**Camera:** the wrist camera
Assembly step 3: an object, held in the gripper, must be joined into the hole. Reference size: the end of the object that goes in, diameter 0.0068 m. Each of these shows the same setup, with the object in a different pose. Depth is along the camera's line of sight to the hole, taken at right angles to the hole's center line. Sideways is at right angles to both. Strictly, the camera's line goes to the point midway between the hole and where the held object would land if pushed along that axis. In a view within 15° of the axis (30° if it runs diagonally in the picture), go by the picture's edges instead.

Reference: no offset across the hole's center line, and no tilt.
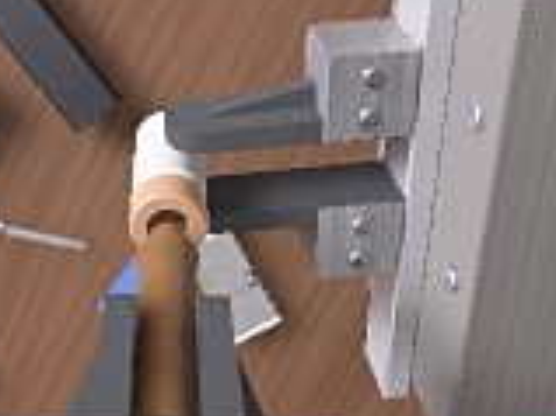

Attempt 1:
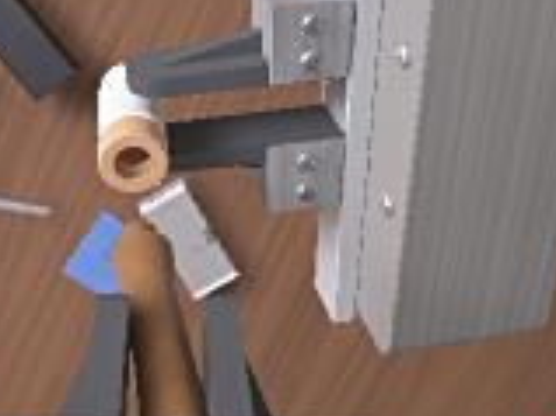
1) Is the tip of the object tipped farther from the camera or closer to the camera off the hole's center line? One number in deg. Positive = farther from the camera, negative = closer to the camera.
-2
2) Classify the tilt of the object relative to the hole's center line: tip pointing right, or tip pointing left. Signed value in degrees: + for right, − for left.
-6
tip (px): [138, 232]
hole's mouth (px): [133, 164]
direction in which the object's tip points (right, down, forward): [-0.16, -0.54, 0.82]
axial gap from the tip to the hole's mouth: 22.2 mm

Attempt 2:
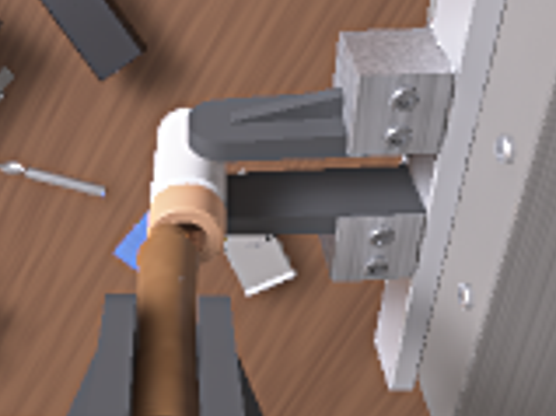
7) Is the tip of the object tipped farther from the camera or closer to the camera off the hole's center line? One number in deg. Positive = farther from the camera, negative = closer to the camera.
7
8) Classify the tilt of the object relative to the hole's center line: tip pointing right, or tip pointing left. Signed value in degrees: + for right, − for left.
-2
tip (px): [168, 236]
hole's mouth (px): [185, 239]
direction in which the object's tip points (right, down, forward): [0.00, -0.52, 0.86]
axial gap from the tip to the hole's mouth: 1.4 mm

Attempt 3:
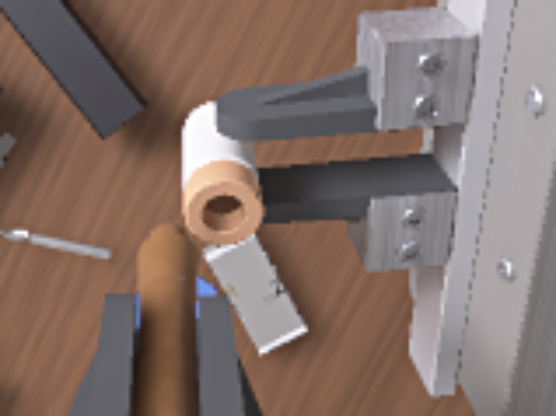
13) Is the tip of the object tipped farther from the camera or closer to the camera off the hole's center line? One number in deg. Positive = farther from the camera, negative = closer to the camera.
-2
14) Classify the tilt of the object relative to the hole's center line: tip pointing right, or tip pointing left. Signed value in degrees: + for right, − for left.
0
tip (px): [169, 236]
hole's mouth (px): [224, 214]
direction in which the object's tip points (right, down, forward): [0.00, -0.52, 0.86]
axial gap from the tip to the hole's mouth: 2.2 mm

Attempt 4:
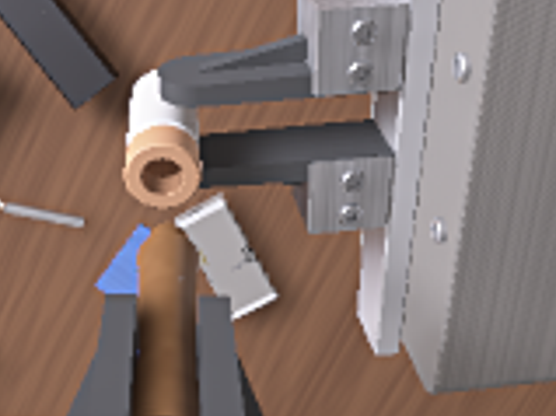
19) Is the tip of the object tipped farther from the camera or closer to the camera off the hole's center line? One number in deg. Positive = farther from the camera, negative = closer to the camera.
0
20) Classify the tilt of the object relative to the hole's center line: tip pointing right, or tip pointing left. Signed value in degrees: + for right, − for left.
0
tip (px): [168, 236]
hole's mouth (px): [162, 177]
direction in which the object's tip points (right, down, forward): [0.00, -0.52, 0.86]
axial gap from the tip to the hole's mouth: 10.1 mm

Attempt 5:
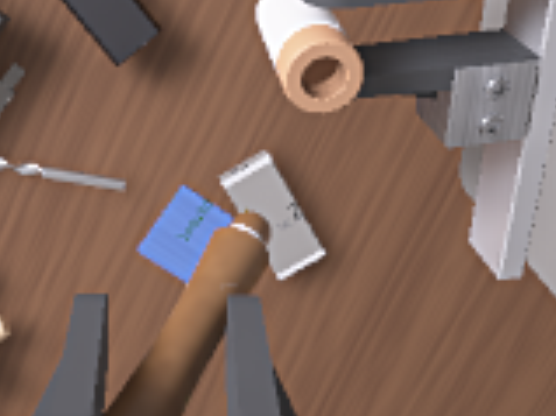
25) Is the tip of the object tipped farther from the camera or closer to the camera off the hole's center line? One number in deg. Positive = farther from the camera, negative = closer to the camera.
-1
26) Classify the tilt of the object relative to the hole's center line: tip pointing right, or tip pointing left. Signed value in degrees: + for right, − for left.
33
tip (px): [254, 224]
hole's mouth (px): [324, 78]
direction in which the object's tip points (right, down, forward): [0.44, -0.63, 0.64]
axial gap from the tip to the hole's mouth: 12.4 mm

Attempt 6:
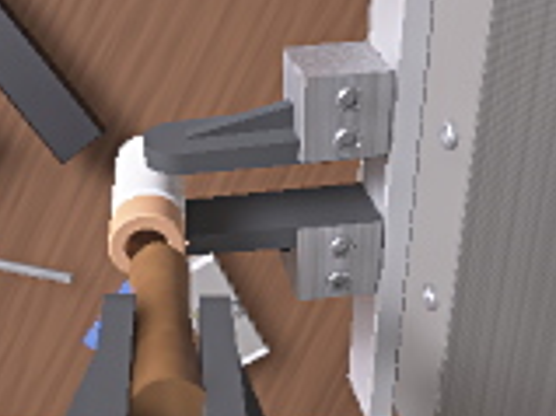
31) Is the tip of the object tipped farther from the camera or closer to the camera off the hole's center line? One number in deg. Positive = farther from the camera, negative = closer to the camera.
9
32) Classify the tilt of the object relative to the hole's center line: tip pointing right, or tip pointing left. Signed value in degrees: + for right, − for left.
-2
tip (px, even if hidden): [158, 257]
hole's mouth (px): [147, 247]
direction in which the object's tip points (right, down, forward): [-0.05, -0.33, 0.94]
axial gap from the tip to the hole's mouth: 1.6 mm

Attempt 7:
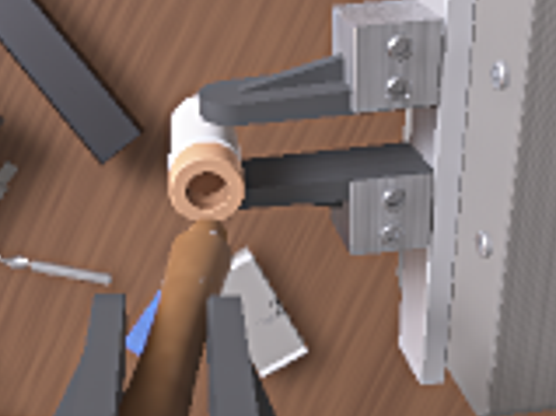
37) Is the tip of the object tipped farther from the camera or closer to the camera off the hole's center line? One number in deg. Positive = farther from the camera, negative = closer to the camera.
-9
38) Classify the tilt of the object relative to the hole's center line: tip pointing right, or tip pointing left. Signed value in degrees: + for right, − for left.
13
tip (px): [209, 230]
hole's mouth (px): [207, 191]
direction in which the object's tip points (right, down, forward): [0.22, -0.56, 0.80]
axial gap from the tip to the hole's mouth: 10.3 mm
